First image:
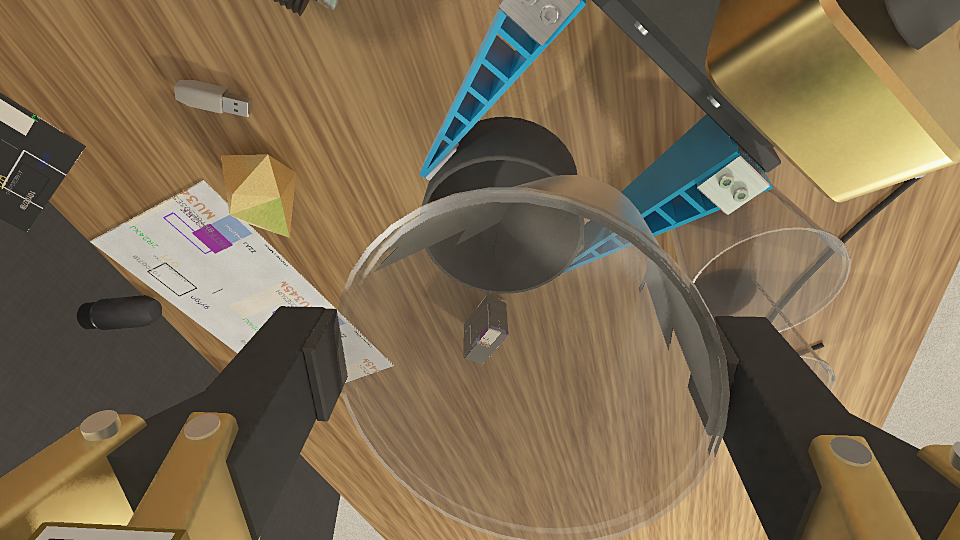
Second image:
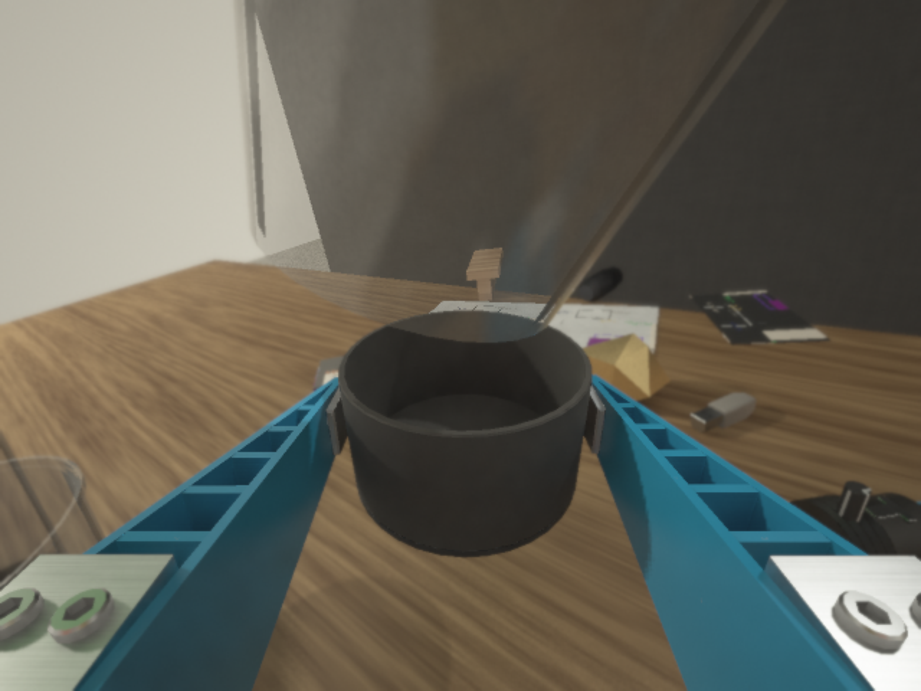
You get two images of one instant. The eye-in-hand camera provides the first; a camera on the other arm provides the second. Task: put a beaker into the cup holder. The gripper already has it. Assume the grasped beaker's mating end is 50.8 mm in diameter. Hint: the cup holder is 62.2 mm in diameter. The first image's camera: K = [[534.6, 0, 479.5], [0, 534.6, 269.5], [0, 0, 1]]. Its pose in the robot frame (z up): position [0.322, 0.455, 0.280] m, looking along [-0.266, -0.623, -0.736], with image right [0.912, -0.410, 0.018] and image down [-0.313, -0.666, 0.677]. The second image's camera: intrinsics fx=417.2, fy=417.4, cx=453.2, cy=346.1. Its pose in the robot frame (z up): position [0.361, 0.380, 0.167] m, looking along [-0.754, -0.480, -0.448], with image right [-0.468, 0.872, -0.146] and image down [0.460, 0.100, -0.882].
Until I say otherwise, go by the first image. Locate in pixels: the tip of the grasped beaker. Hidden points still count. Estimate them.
[568, 253]

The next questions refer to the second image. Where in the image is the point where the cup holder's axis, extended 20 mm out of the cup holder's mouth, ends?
[463, 283]

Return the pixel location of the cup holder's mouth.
[464, 356]

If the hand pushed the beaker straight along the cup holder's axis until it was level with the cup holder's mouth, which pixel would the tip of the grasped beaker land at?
[426, 419]

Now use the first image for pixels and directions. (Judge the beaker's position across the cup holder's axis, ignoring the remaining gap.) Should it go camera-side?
No.

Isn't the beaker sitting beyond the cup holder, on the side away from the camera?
No

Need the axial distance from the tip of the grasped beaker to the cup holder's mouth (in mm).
35.2 mm

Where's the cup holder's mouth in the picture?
[500, 231]

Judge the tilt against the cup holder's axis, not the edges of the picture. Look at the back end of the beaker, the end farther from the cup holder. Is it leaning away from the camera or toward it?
Toward it

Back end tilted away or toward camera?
toward

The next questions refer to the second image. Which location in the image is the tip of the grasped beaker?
[415, 250]

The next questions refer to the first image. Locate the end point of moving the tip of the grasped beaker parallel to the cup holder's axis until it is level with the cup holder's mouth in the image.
[563, 197]

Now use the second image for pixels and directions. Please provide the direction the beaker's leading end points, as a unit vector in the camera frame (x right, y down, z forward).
[-0.33, 0.79, 0.53]

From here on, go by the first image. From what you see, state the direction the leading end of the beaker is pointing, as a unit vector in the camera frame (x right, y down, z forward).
[0.28, -0.33, 0.90]

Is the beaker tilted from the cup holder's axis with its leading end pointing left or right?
Right

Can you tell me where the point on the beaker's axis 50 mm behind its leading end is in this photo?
[541, 316]

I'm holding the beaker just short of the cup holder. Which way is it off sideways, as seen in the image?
Right.

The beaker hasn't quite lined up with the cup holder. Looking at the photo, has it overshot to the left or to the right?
It has overshot to the right.

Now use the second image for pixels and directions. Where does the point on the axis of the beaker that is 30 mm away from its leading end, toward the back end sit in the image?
[479, 42]

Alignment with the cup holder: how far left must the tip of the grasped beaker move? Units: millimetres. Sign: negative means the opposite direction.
-9.2

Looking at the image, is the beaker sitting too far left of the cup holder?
Yes
